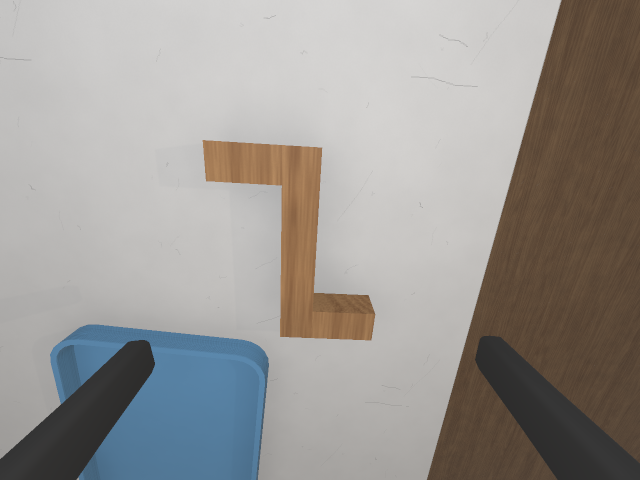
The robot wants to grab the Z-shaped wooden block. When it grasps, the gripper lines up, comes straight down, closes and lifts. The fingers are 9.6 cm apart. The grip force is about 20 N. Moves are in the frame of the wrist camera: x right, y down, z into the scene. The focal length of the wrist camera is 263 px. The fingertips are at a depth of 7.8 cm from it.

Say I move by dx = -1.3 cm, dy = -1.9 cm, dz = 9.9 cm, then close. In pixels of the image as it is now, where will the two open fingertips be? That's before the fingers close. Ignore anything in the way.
(227, 261) and (370, 259)

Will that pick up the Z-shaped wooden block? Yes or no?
No

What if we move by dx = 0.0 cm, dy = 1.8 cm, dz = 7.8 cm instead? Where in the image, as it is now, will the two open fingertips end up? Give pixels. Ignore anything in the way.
(236, 326) and (398, 324)

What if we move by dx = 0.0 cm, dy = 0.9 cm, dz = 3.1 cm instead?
(200, 344) and (432, 341)

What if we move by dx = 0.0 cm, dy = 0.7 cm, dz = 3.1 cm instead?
(200, 338) and (433, 335)

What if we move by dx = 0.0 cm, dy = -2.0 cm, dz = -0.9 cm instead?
(129, 293) and (498, 289)

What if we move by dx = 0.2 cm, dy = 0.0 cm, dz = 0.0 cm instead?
(160, 353) and (485, 349)

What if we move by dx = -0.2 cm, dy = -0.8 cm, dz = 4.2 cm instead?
(208, 296) and (419, 294)

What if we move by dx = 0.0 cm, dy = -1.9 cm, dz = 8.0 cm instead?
(237, 264) and (397, 263)
